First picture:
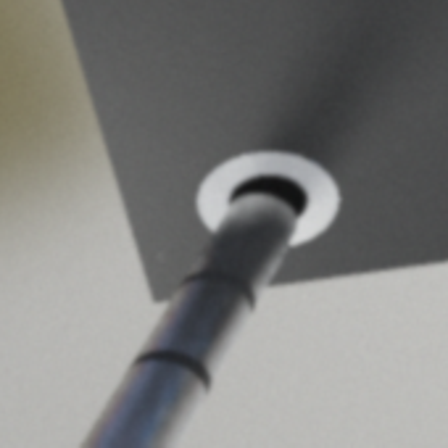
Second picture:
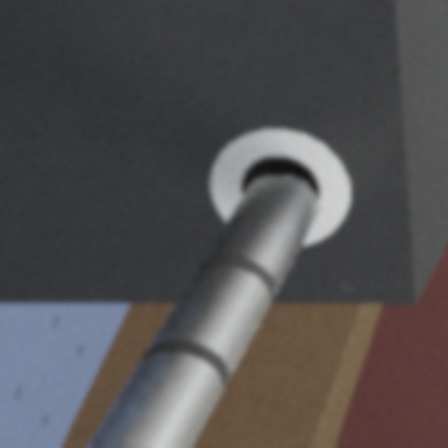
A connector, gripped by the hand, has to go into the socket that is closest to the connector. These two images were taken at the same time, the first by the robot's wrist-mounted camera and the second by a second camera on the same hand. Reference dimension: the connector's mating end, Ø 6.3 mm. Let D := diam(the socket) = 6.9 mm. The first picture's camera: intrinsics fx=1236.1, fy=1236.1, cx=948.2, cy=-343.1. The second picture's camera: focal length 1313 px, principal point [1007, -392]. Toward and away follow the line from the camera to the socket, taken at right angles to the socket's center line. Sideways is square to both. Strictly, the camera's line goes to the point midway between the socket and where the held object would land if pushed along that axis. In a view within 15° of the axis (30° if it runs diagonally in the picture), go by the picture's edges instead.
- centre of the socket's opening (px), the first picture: [269, 201]
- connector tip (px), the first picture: [267, 212]
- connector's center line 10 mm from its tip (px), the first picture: [212, 306]
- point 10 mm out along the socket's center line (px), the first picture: [236, 292]
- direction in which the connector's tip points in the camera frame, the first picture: [-0.03, -0.40, 0.92]
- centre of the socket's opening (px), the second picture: [280, 188]
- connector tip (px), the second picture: [287, 194]
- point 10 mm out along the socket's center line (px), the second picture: [219, 270]
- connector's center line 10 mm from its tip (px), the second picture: [229, 294]
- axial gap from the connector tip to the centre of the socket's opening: 0.5 mm
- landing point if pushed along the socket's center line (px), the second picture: [290, 190]
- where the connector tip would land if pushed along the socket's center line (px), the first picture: [268, 207]
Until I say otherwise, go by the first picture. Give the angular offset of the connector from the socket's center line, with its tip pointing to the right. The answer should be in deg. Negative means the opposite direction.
9
